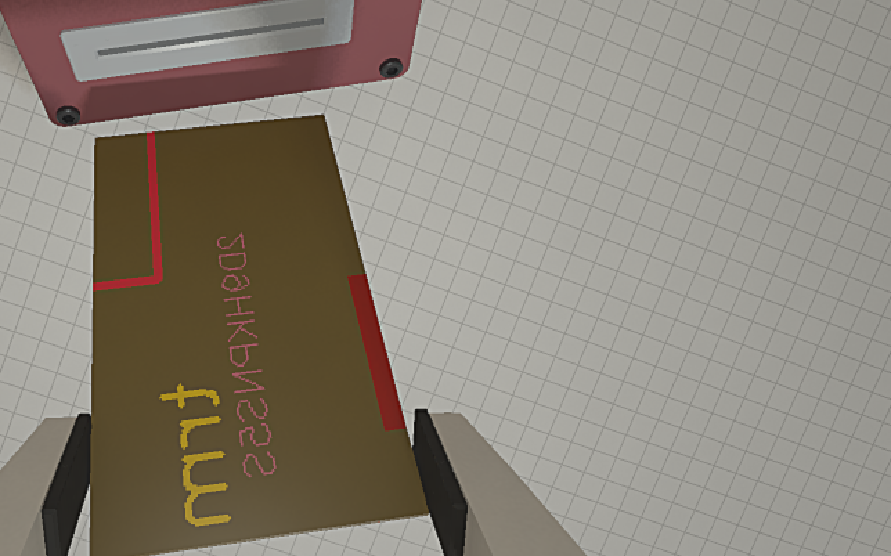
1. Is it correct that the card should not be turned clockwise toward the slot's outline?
Yes
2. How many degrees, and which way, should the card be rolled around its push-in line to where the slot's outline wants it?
3° counterclockwise.
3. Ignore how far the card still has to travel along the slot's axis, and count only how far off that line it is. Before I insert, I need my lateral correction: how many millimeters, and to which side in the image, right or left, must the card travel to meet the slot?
3.5 mm, right
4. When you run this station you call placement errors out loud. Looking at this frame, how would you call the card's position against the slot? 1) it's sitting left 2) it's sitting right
1
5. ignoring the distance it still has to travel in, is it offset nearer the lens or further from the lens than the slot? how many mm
further from the lens, 9.3 mm
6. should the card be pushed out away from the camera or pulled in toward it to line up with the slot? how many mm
pulled in toward the camera, 9.3 mm
